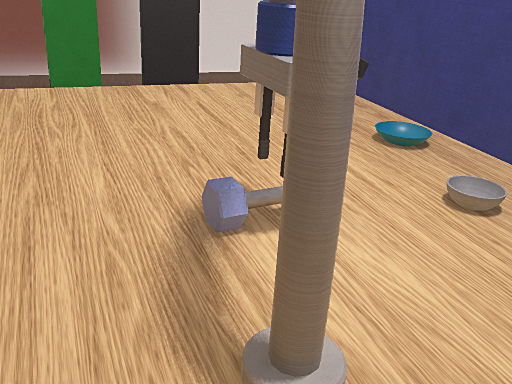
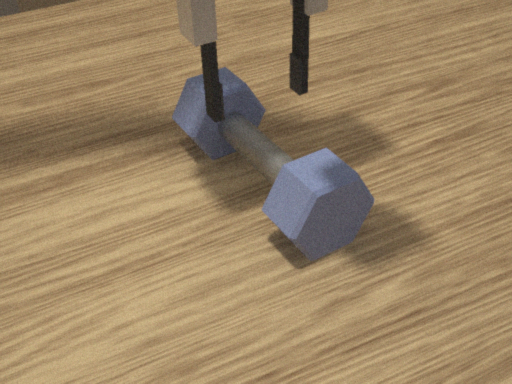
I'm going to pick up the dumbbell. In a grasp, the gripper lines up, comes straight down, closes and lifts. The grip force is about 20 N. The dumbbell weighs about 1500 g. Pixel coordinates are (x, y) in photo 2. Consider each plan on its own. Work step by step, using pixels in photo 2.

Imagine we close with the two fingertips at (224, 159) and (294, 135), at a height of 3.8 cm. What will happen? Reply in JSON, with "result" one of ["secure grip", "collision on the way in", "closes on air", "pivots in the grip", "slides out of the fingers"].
Way in: clear.
The fingers overlap it by 0.4 cm from their tips.
They meet a corner or a slope.
That's too steep for friction to hold.
Answer: {"result": "slides out of the fingers"}

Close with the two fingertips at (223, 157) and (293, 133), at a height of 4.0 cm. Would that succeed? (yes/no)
Way in: clear.
The fingers overlap it by 0.2 cm from their tips.
They meet a corner or a slope.
That's too steep for friction to hold.
Answer: no
